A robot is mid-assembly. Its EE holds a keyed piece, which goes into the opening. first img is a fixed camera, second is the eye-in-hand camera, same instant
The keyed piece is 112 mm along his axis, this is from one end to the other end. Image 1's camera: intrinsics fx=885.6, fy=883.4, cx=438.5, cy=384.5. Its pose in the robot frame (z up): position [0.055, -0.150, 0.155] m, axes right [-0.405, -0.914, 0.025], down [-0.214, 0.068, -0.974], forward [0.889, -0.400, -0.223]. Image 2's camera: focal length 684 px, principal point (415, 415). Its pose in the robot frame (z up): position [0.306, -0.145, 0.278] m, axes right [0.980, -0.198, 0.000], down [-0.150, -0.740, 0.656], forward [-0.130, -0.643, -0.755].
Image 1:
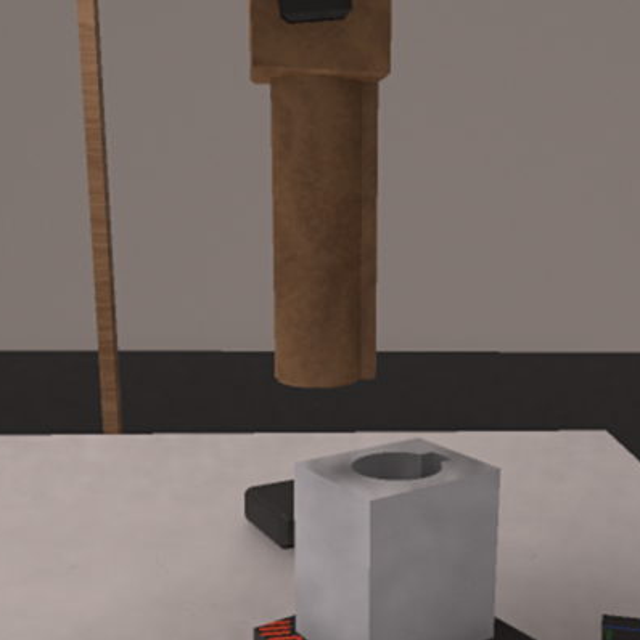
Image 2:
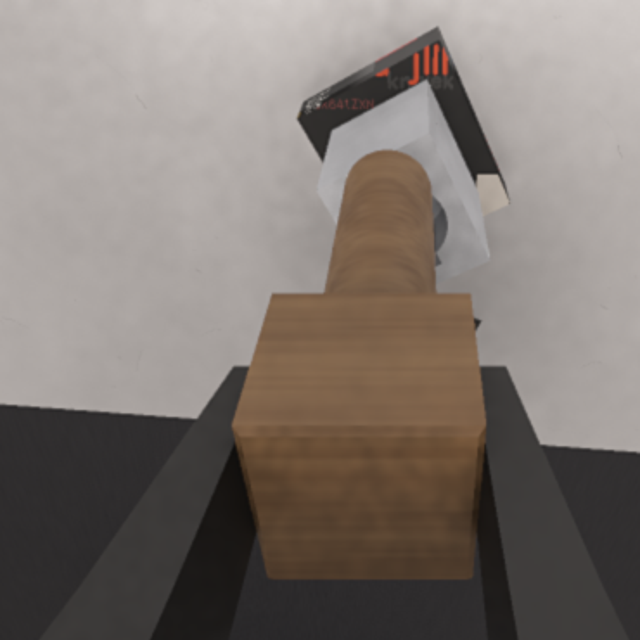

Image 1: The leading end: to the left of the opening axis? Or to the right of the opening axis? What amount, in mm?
22.3 mm left

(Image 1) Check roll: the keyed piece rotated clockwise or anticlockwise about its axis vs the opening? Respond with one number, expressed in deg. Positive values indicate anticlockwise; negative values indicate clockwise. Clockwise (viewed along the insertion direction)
-27

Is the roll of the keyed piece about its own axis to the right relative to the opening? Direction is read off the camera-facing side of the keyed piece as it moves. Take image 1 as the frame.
no

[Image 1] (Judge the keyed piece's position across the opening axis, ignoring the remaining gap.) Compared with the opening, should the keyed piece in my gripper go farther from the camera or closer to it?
It should go farther from the camera.

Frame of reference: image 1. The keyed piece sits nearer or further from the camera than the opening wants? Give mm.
Nearer, 7.3 mm.
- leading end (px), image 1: (318, 378)
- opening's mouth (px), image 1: (397, 465)
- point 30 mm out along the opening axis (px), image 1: (398, 365)
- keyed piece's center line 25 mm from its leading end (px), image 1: (317, 287)
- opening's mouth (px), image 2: (406, 226)
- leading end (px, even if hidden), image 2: (388, 192)
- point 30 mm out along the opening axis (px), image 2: (405, 273)
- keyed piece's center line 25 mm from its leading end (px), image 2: (385, 235)
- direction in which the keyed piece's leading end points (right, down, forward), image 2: [0.00, -0.66, 0.75]
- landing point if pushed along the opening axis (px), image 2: (390, 154)
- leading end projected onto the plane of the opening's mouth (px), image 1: (318, 474)
